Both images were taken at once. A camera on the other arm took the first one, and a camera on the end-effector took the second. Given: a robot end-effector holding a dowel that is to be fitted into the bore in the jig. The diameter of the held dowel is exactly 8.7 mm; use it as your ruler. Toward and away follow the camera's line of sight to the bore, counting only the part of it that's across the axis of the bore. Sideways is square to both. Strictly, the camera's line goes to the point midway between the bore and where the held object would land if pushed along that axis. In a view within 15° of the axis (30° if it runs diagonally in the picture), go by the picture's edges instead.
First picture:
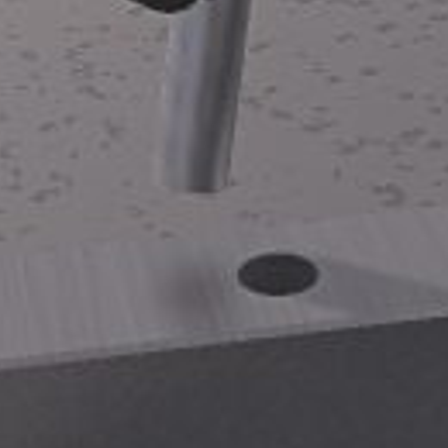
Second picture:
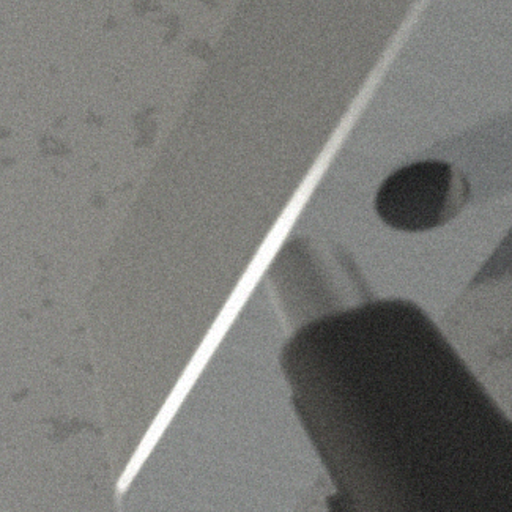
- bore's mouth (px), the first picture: (277, 274)
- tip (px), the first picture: (189, 181)
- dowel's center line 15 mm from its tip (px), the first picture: (205, 51)
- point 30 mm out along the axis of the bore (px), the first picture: (268, 22)
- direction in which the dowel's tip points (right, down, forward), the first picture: [-0.12, 0.99, 0.09]
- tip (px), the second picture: (312, 276)
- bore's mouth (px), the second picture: (421, 196)
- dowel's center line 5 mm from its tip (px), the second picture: (325, 302)
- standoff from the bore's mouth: 6.9 mm
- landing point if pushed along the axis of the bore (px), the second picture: (290, 229)
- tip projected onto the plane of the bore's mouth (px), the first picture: (192, 236)

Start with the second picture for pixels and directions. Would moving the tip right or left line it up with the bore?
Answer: right

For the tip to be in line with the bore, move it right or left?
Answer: right

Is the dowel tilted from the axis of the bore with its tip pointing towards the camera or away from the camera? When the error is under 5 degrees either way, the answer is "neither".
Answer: away

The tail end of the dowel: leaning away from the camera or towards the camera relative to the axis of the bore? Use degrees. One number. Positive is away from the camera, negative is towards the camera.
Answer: -15.3
